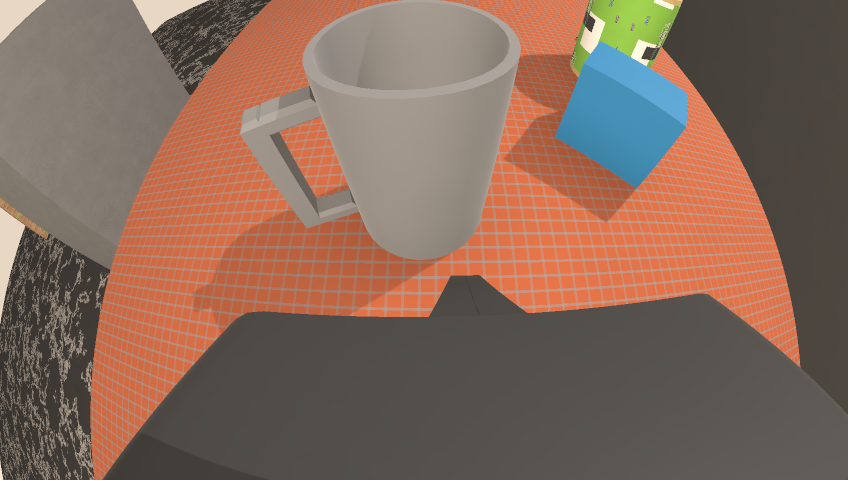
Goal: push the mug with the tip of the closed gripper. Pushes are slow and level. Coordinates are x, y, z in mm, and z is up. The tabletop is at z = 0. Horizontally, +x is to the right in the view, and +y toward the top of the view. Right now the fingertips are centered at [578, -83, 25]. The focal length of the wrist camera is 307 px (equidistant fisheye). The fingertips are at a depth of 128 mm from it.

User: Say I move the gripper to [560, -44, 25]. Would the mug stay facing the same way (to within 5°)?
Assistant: Yes
